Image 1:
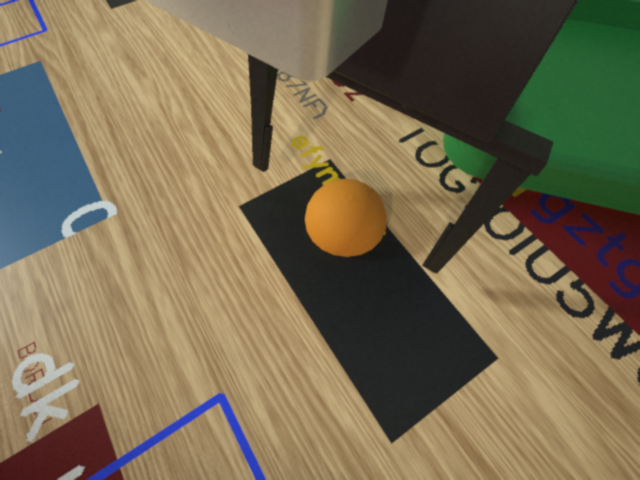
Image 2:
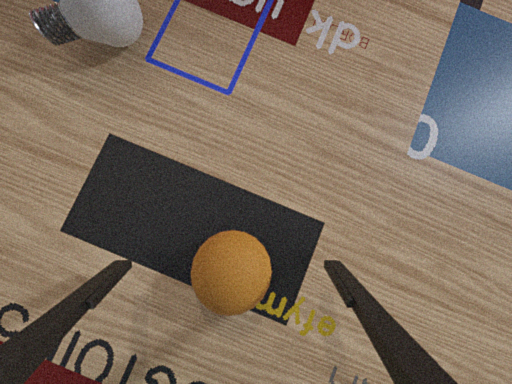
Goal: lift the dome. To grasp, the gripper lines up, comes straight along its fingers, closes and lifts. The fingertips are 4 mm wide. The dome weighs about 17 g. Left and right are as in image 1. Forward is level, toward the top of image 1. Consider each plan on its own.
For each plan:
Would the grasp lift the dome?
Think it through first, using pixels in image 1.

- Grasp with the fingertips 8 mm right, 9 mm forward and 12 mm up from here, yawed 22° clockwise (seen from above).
Open fingertips: (304, 126) and (419, 260)
Their height above the table: 30 mm
Way in: clear.
Between the pads: nothing. They close 6 mm short of it.
Answer: No

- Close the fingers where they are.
Open fingertips: (266, 171) and (422, 263)
Their height above the table: 18 mm
Way in: clear.
The fingers overlap it by 7 mm from their tips.
They meet a corner or a slope.
That's too steep for friction to hold.
Answer: No
